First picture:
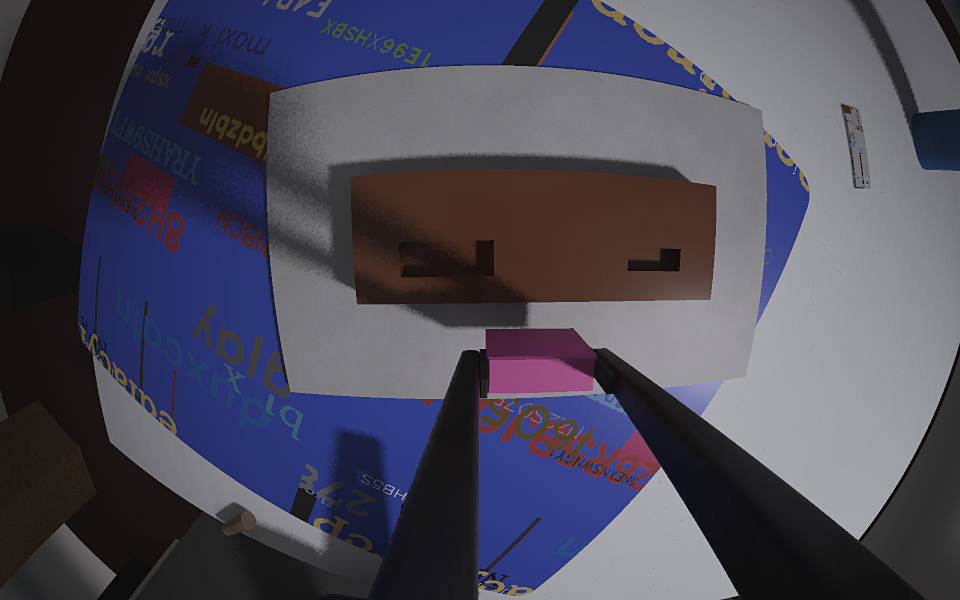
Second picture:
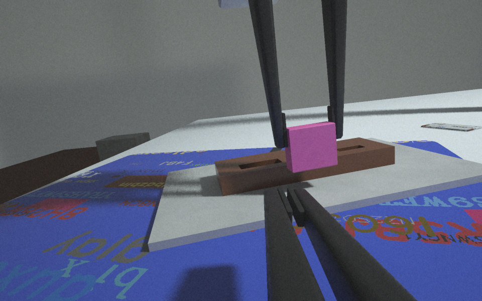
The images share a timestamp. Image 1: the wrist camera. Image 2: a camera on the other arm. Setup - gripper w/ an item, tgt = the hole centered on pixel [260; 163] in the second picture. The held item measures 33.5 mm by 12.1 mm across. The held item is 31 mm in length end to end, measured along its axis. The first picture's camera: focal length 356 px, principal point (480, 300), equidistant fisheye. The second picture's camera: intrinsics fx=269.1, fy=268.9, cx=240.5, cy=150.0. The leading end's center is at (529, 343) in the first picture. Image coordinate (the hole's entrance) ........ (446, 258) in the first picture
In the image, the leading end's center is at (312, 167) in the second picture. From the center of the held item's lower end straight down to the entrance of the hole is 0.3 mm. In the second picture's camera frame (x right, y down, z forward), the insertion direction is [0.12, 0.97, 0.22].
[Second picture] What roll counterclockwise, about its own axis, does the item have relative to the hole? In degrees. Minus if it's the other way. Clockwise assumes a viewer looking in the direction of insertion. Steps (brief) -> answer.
Across its leading end, its midline runs from (290, 171) to (332, 163)
Matched to the hole, that would run from (291, 171) to (332, 163)
So it's rolled about 1° clockwise
Answer: -1
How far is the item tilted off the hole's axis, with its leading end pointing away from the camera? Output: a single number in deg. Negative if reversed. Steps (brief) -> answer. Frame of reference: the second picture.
If it were straight, the item would be seen about 72° from end-on
It's seen about 73° from end-on
Its rear end leans 73 - 72 = 1° away from the camera, so its leading end points towards the camera
Answer: -1
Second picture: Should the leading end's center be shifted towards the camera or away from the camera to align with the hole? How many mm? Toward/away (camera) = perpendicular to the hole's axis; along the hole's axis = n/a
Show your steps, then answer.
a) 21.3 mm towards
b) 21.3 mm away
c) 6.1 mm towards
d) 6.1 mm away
Leading end at (312, 167), hole at (260, 163)
Gap along the axis ≈ 0.3 mm
Pushed straight in, it lands at (312, 167)
Its miss has a component of 8.1 px towards the camera
Scale that way ≈ 0.38 px/mm
Offset = 8.1 / 0.38 = 21.3 mm
Answer: b
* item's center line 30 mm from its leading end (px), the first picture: (542, 374)
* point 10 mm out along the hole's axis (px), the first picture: (443, 262)
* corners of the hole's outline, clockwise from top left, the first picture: (398, 242), (493, 240), (494, 276), (400, 277)
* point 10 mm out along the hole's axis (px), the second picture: (258, 151)
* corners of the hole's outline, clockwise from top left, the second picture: (238, 165), (277, 158), (282, 162), (241, 169)
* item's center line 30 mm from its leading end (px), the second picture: (308, 126)
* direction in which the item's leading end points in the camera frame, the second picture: [0.13, 0.97, 0.20]
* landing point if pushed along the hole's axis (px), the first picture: (529, 343)
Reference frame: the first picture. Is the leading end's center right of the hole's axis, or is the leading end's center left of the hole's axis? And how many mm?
right, 31.0 mm
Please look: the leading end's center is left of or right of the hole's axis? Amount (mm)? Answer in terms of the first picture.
right, 31.0 mm
